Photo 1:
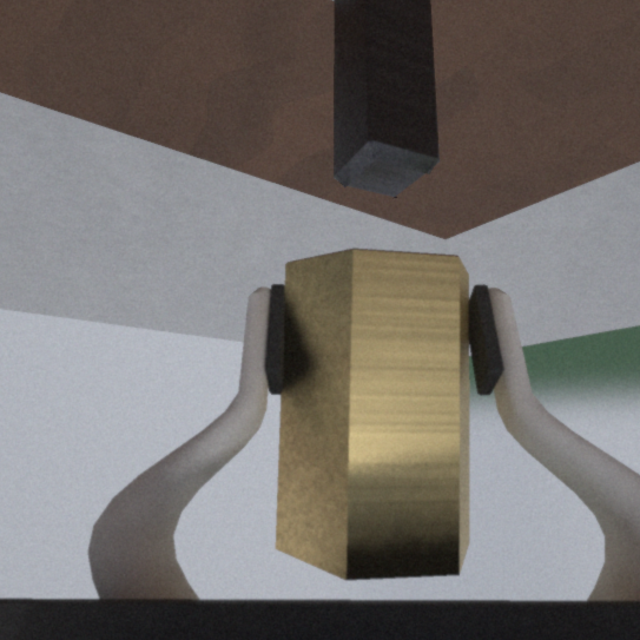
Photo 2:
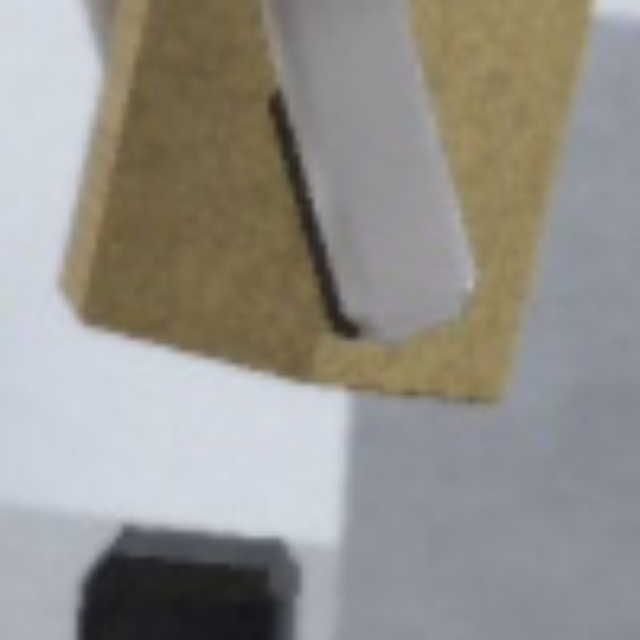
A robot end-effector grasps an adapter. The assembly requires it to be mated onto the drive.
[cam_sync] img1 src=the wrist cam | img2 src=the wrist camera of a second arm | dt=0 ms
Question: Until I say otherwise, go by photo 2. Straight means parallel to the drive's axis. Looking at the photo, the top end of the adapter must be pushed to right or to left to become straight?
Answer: left
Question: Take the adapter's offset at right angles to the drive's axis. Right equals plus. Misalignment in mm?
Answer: 4.0 mm
